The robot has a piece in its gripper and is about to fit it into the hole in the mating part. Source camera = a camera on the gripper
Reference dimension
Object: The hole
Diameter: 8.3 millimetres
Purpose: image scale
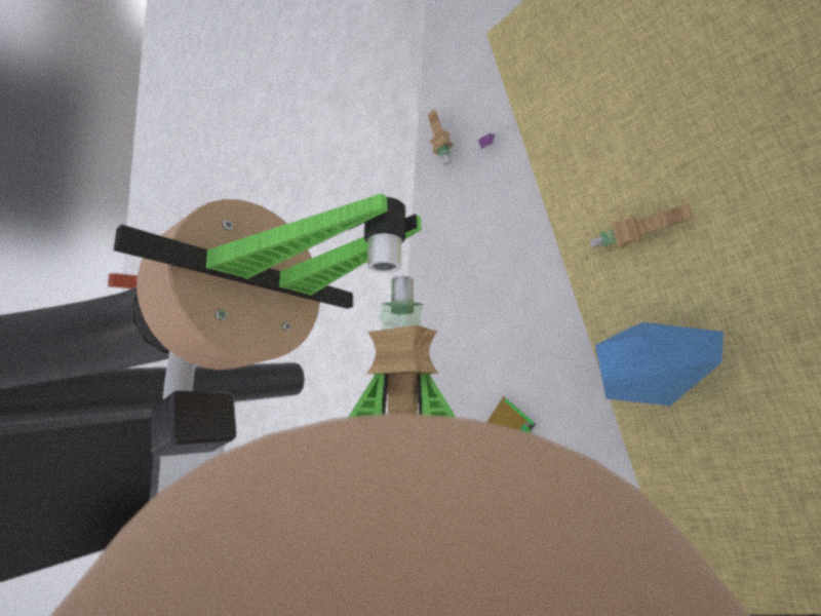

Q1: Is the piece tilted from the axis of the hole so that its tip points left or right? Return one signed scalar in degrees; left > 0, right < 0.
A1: 0
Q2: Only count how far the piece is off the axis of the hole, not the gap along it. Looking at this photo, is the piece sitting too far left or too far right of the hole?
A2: It's sitting too far right.
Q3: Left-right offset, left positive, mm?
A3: -6.5 mm
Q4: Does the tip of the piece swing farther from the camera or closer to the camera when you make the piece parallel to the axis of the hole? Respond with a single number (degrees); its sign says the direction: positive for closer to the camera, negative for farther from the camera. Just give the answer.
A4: 0
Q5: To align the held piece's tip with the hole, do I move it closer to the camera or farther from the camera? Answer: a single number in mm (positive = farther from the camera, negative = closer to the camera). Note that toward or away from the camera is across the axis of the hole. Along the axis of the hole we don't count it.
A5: -0.6
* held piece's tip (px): (402, 279)
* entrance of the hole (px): (384, 267)
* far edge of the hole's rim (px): (384, 270)
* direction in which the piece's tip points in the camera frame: [0.00, -0.97, 0.24]
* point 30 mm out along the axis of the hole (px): (383, 351)
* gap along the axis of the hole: 4.2 mm
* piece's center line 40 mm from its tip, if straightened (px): (402, 394)
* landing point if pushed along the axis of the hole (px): (402, 267)
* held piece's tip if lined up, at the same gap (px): (384, 278)
